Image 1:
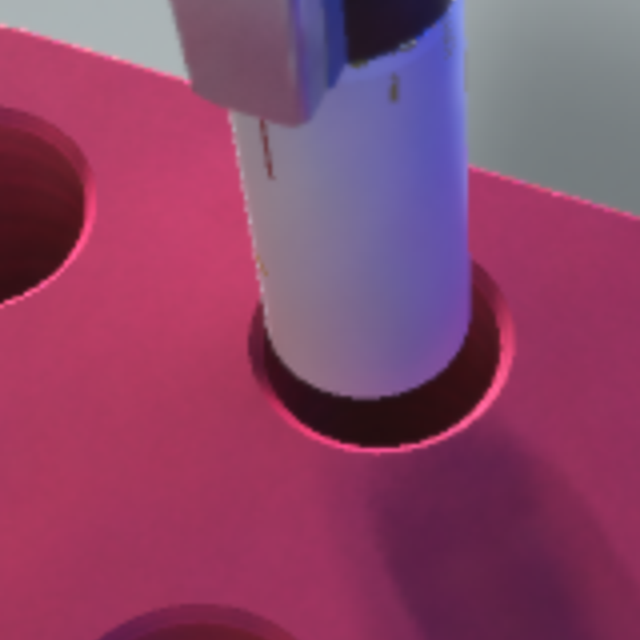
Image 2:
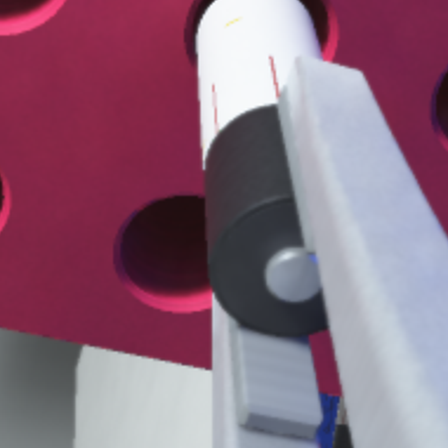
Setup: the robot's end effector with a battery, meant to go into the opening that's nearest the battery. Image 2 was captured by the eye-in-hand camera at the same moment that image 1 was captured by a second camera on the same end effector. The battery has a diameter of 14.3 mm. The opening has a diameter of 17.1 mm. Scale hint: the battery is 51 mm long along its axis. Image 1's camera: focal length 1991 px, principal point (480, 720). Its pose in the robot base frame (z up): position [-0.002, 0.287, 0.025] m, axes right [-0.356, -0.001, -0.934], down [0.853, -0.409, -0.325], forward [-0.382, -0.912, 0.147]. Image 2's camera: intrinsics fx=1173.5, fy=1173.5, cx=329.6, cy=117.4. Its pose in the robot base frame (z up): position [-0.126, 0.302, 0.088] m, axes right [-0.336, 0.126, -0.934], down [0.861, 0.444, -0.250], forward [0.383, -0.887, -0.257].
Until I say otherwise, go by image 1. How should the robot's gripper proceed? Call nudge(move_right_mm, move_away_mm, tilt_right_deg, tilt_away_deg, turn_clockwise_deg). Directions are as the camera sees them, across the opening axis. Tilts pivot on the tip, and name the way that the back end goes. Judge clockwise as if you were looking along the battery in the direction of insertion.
nudge(0.8, -0.5, 0, 0, 0)

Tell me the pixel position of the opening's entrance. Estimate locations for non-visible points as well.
(381, 338)

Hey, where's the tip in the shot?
(368, 315)

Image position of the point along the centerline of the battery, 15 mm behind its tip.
(354, 174)

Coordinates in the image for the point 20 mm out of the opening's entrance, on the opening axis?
(366, 150)

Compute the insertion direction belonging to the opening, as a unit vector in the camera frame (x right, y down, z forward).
[0.00, 0.41, 0.91]

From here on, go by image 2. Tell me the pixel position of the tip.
(256, 39)

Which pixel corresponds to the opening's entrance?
(261, 35)

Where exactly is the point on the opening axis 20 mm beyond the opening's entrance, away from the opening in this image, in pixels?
(275, 106)

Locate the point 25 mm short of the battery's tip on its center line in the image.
(272, 133)

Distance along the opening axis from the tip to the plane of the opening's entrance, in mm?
2.2 mm

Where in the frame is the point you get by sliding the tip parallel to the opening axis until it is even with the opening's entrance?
(255, 32)

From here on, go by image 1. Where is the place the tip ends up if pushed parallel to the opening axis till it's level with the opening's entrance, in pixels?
(370, 333)

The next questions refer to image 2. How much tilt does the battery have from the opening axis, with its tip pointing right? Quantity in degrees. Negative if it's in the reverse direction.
0

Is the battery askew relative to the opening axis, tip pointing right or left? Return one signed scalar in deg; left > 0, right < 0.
0
